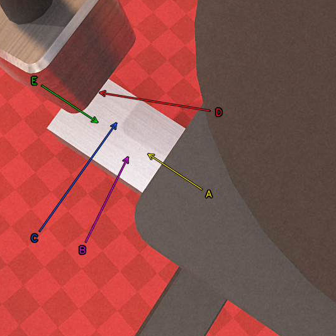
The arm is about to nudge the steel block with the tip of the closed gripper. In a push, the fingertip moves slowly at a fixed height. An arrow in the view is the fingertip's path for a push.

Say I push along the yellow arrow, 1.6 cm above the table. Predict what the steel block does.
It slides along with almost no turn.
